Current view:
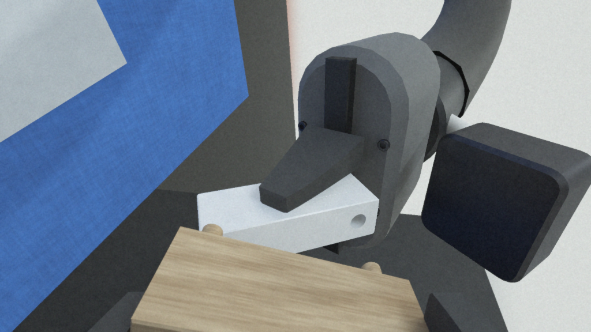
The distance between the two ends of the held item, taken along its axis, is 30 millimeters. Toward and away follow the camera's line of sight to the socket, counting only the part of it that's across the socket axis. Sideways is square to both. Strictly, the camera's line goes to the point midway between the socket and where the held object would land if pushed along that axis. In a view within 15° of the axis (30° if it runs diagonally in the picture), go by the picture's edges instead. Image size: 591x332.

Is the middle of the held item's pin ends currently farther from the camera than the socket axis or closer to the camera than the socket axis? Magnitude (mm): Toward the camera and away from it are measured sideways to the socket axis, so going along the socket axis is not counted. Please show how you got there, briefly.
Leading end at [294, 249], socket at [298, 235]
Gap along the axis ≈ 13.4 mm
Pushed straight in, it lands at [281, 220]
Its miss has a component of 21.5 px closer to the camera
Scale that way ≈ 2.3 px/mm
Offset = 21.5 / 2.3 = 9.3 mm
=> Closer, 9.3 mm
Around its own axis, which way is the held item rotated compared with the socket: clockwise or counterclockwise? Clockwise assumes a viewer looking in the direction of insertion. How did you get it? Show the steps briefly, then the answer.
Across its leading end, its midline runs from [203, 227] to [378, 269]
Matched to the socket, that would run from [203, 249] to [386, 249]
So it's rolled about 18° clockwise
=> Clockwise
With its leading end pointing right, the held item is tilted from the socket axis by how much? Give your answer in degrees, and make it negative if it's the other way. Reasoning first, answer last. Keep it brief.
Leading end at [294, 249]
20 mm back along its center line: [294, 318]
If it were straight, that would be at [325, 312]
The difference has a component of 29.8 px left
At about 4.73 px/mm, that's 29.8 / 4.73 = 6.3 mm
Its back end leans asin(6.3 / 20) = 18° that way, so its leading end points right
=> +18
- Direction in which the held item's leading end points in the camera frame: [0.00, -0.48, 0.88]
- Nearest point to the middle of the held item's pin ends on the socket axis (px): [313, 264]
